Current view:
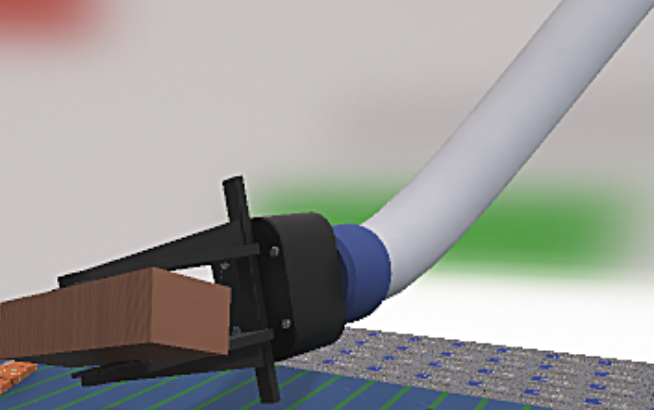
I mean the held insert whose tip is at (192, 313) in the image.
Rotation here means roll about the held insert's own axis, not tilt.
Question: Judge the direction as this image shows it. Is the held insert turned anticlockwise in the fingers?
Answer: No
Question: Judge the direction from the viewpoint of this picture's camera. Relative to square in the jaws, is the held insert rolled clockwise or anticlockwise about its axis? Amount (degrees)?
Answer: 17.1° clockwise
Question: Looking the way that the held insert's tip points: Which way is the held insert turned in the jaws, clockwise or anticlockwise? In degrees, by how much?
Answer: 17.1° anticlockwise
